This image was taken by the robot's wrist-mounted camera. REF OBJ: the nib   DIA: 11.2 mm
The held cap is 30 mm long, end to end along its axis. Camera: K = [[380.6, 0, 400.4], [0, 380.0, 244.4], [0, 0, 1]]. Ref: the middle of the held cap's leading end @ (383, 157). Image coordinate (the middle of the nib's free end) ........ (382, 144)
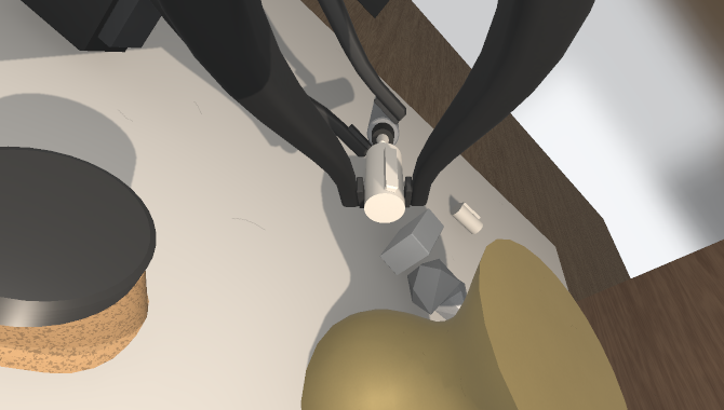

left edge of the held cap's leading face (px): (365, 157)
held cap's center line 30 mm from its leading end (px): (384, 208)
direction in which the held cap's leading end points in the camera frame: [-0.04, -0.75, 0.65]
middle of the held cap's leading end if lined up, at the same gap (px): (381, 153)
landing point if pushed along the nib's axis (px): (384, 148)
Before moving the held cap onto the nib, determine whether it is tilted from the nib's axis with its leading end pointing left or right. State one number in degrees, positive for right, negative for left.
-1.0
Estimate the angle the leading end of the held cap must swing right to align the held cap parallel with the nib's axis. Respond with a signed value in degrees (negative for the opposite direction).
1.0
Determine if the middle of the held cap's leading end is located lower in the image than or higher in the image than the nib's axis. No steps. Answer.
lower
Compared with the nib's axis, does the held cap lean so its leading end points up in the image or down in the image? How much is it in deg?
up, 19.7°
